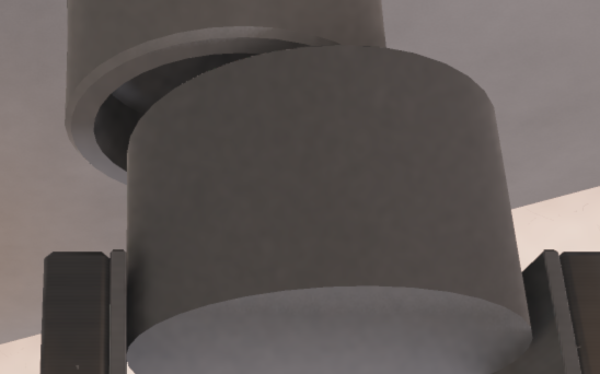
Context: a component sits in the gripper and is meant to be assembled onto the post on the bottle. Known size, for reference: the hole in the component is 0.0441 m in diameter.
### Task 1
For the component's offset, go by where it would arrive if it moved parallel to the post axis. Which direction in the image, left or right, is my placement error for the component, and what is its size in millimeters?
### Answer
Right, 10 mm
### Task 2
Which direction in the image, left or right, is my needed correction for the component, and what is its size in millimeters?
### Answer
Left, 10 mm
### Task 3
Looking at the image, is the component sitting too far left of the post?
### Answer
No
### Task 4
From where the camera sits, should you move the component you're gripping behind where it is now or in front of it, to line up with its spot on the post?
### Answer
In front
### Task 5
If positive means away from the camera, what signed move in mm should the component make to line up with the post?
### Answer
-3 mm
